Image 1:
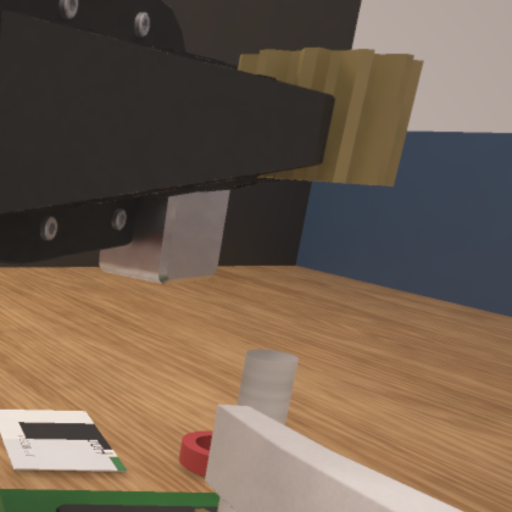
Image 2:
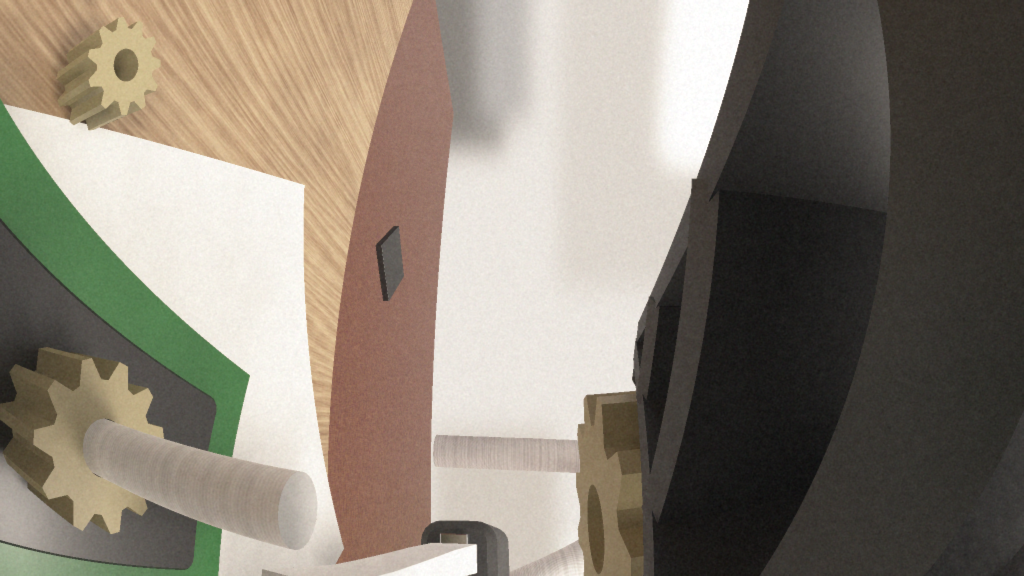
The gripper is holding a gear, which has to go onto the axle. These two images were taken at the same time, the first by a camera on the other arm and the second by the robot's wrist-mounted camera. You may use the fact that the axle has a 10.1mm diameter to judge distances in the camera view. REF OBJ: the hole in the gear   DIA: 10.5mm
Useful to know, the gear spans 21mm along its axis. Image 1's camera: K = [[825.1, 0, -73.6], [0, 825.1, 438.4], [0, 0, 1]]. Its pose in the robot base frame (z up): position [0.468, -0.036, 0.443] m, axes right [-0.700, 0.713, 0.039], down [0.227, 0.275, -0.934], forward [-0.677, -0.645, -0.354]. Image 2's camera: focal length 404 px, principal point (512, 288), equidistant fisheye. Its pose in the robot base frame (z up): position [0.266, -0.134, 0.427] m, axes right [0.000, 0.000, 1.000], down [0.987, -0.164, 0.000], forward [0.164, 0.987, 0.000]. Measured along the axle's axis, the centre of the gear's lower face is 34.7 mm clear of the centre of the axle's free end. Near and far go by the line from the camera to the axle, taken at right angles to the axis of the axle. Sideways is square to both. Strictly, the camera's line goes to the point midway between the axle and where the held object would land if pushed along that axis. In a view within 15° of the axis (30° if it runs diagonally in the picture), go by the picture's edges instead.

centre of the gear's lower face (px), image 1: (303, 180)
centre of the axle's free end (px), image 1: (272, 355)
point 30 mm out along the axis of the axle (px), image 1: (301, 205)
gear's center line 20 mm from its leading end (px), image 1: (326, 67)
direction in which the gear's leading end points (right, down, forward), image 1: [-0.07, 0.94, 0.32]
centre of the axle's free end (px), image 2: (299, 511)
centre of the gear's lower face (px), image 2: (595, 529)
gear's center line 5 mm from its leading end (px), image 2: (639, 523)
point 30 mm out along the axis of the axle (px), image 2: (551, 531)
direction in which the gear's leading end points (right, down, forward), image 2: [-1.00, 0.04, 0.01]
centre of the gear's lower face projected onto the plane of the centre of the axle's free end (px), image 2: (294, 510)
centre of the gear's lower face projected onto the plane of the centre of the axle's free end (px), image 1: (269, 354)

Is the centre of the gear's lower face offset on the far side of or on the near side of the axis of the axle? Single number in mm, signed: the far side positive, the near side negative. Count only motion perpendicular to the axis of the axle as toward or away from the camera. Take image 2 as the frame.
-1.1

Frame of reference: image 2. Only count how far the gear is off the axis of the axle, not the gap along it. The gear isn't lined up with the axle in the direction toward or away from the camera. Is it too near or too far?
Too near

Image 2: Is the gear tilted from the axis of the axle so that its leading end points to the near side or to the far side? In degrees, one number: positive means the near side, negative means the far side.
-2

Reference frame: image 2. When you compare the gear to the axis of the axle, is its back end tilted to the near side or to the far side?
near side

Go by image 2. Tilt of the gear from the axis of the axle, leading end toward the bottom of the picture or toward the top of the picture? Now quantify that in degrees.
down, 2 degrees

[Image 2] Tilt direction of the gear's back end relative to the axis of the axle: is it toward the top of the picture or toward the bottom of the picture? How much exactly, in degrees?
up, 2 degrees
